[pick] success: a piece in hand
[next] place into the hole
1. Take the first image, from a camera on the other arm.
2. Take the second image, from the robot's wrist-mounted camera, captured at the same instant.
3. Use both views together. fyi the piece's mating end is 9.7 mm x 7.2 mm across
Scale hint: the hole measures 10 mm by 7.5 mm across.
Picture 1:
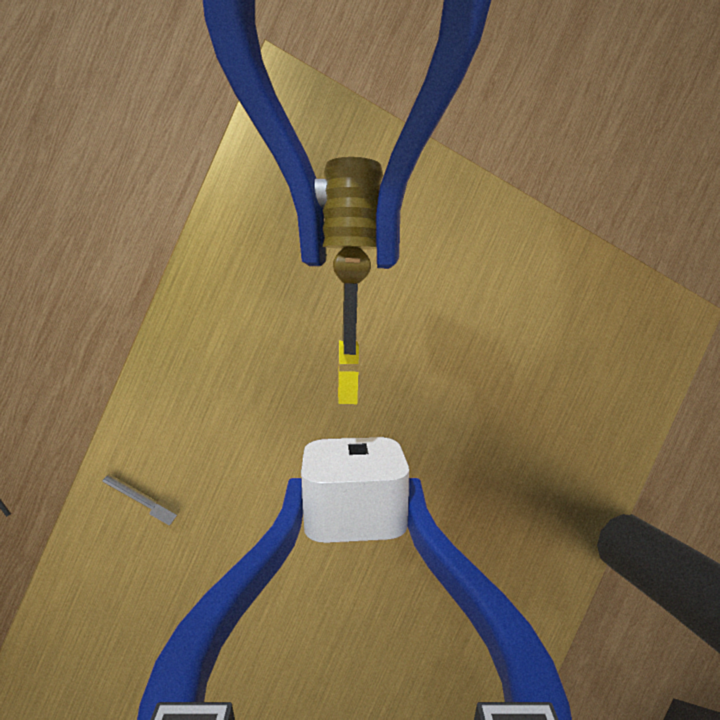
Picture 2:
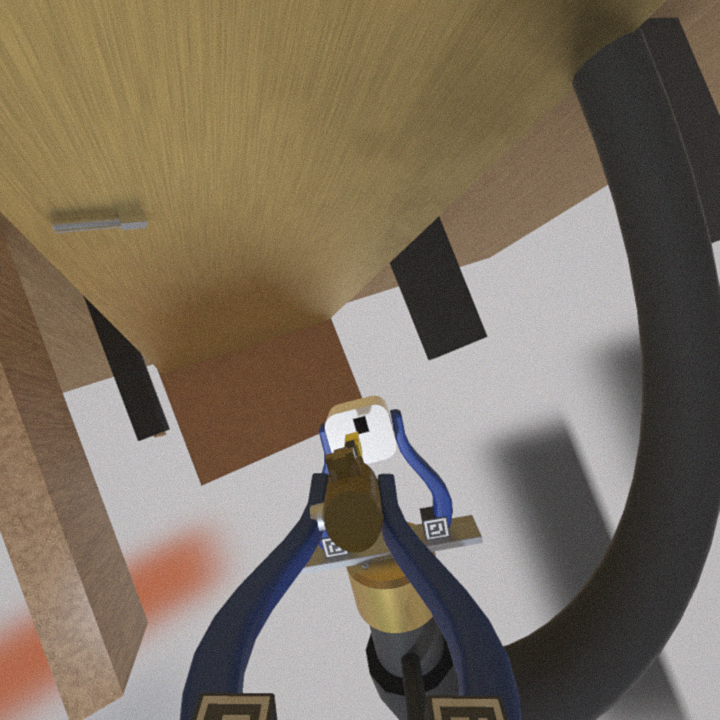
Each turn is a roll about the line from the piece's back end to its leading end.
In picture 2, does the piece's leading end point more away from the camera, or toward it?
away
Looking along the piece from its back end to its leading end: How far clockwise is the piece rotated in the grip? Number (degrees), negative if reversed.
-16
